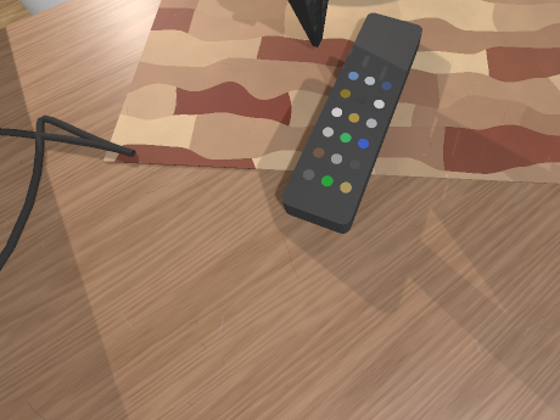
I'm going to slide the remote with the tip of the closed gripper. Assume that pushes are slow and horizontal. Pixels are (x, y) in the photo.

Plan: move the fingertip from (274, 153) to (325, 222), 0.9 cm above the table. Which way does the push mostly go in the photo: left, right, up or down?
down

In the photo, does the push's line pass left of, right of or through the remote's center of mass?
Left of it

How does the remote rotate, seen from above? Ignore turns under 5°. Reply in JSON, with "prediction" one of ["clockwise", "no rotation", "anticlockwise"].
{"prediction": "anticlockwise"}
